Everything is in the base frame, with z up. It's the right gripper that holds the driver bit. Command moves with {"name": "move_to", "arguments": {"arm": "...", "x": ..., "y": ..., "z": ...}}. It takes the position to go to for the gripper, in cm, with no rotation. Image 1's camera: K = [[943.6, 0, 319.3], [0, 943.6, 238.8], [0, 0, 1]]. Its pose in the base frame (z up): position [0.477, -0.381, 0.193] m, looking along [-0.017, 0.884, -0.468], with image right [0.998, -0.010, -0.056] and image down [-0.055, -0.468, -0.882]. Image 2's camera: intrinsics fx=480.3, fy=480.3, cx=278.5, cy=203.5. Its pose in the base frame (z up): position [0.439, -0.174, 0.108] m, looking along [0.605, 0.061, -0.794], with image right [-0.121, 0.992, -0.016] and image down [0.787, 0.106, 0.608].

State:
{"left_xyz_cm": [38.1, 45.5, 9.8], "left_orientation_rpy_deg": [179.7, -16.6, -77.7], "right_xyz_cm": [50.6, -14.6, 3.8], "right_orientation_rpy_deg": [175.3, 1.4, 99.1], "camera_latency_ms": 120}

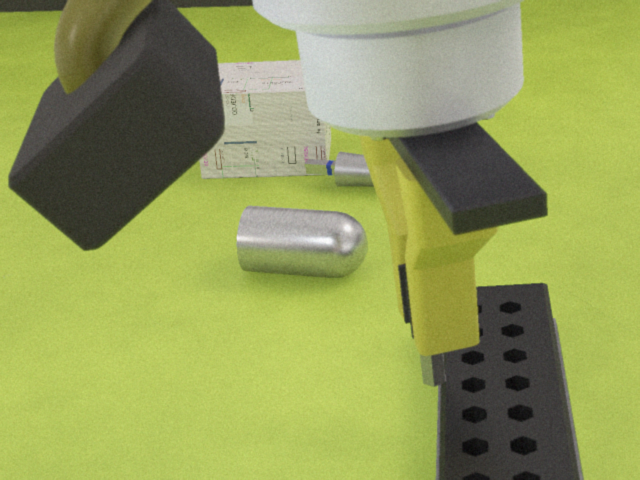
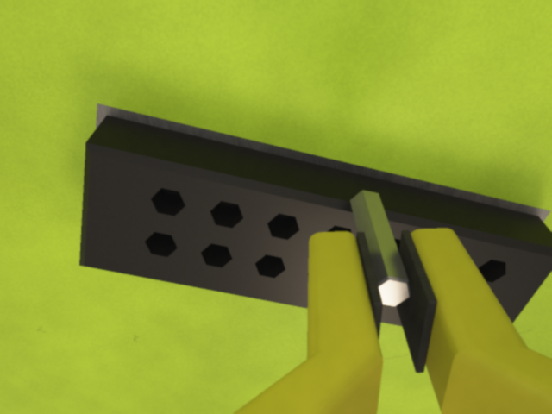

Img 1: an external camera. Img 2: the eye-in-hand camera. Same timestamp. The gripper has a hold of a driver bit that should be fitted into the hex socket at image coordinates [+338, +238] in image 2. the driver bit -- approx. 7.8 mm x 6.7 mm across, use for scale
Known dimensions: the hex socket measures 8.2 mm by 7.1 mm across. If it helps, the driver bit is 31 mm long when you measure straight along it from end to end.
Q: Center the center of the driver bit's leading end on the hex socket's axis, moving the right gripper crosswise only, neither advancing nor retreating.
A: {"name": "move_to", "arguments": {"arm": "right", "x": 51.7, "y": -15.0, "z": 3.9}}
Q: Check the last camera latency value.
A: 120 ms
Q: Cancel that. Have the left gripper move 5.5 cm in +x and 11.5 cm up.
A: {"name": "move_to", "arguments": {"arm": "left", "x": 43.6, "y": 45.5, "z": 21.3}}
